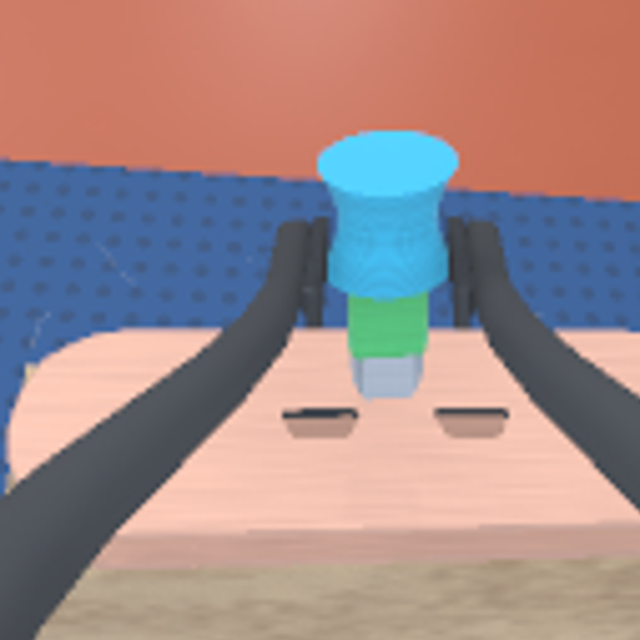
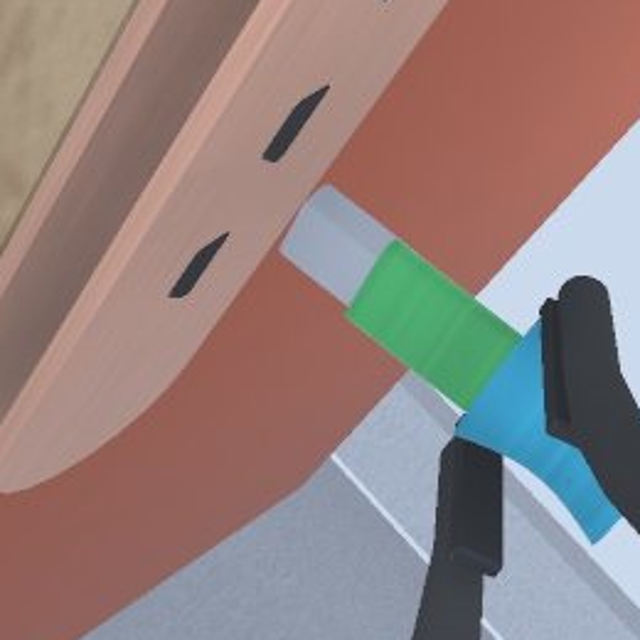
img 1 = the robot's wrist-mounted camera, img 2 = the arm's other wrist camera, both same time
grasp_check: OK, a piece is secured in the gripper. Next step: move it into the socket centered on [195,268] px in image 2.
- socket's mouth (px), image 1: [472, 422]
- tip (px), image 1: [387, 388]
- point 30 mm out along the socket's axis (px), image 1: [507, 319]
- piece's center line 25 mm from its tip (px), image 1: [387, 285]
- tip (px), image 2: [299, 221]
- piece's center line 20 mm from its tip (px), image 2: [431, 325]
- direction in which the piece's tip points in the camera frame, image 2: [-0.79, -0.61, 0.11]
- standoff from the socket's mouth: 6.3 mm
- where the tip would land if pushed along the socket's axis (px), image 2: [264, 184]
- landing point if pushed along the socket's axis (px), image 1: [383, 408]
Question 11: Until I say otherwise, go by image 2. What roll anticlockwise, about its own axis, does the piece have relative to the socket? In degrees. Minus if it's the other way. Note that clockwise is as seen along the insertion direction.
-0.1
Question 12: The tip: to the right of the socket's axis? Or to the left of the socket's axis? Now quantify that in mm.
12.9 mm right
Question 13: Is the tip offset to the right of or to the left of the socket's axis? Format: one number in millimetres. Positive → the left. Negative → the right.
-12.9
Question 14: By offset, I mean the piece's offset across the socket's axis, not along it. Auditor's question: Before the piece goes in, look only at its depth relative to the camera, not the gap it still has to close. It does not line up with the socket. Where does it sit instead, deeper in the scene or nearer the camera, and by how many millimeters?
Nearer the camera, 7.1 mm
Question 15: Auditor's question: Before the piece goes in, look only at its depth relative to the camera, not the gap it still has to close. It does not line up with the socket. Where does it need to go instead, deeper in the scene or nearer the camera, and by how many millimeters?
Deeper in the scene, 7.1 mm
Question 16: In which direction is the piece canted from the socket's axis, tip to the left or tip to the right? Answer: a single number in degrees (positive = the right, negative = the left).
-8.3
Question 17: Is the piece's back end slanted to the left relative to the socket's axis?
no
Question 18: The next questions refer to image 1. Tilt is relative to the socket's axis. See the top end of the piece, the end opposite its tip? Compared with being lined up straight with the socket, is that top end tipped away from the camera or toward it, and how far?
Away from the camera, 2.8 degrees.
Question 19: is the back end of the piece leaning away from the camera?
yes
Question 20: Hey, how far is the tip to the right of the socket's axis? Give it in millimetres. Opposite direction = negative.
-14.6
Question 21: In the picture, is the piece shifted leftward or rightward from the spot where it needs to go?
It's shifted leftward.
